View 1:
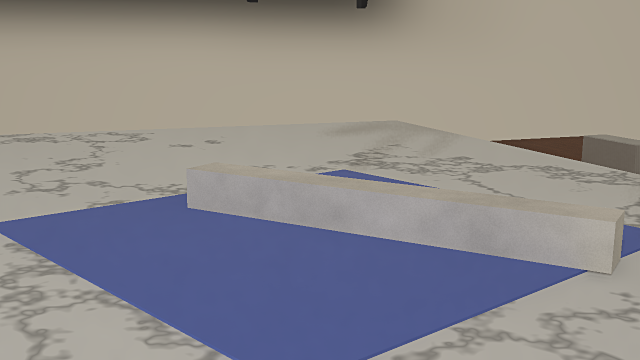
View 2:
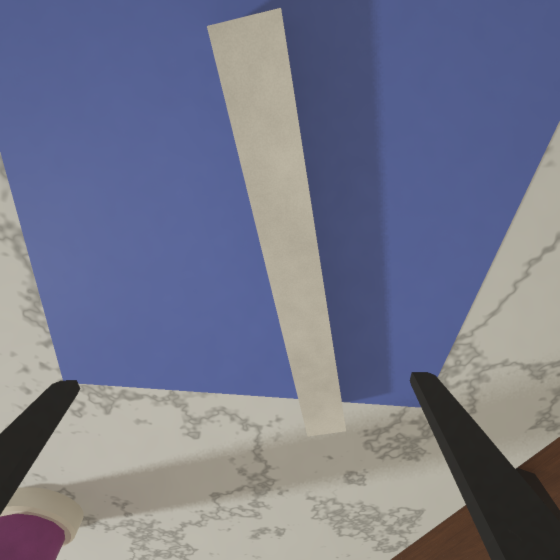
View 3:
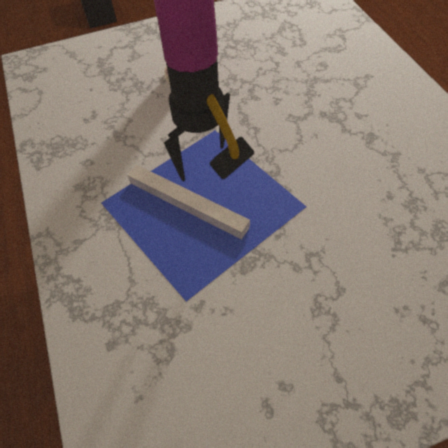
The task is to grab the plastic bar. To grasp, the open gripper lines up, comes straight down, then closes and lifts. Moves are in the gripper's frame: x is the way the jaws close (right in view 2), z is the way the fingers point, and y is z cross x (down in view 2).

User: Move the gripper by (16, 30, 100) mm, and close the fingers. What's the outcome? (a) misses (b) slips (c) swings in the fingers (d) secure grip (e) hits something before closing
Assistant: a

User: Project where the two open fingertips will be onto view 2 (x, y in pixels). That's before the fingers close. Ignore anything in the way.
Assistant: (207, 290) and (368, 287)

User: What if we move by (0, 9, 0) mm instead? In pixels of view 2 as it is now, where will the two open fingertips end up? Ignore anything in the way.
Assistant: (88, 406) and (405, 398)

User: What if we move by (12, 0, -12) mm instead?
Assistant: (104, 418) and (476, 409)

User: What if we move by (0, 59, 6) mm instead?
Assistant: (134, 482) and (378, 476)

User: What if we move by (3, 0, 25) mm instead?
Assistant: (125, 328) and (394, 322)

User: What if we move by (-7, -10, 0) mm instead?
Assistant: (39, 358) and (389, 350)

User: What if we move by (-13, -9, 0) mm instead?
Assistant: (20, 362) and (368, 354)
